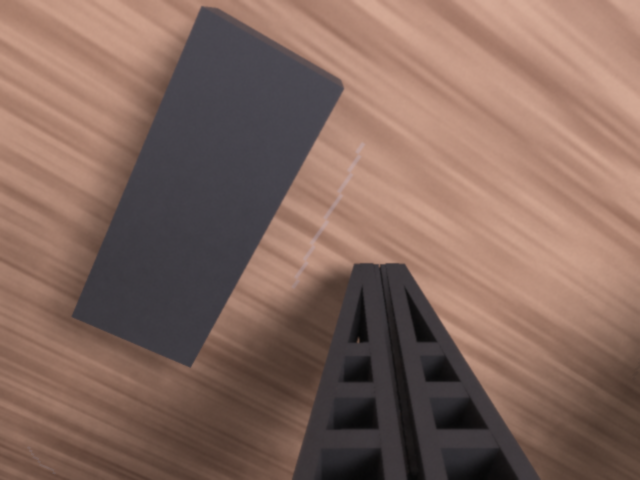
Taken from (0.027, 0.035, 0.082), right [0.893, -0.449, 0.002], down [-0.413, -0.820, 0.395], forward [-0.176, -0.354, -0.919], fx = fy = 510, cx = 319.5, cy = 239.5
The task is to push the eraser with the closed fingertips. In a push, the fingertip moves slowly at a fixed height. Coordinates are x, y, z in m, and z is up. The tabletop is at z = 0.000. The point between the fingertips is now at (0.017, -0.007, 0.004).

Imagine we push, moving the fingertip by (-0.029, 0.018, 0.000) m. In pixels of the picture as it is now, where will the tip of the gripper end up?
(179, 270)

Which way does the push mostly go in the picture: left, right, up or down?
left

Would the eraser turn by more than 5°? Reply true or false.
true
